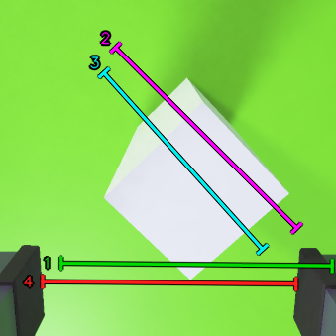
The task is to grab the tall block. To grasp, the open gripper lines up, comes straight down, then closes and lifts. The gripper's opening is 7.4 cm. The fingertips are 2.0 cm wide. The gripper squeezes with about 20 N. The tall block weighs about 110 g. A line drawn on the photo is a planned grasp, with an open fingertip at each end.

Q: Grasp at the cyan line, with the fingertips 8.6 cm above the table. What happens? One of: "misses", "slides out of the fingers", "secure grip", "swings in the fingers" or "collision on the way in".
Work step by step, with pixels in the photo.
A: Open fingertips: (103, 72) and (262, 249)
Way in: clear.
The fingers overlap it by 3.2 cm from their tips.
Width at the pads: 3.0 cm
Once gripped, the pads press on it head-on.
Weight: about 110 g
Center of mass: (188, 149), 0.1 cm horizontally from the middle of where it's gripped
The pads can hold that.
Answer: secure grip
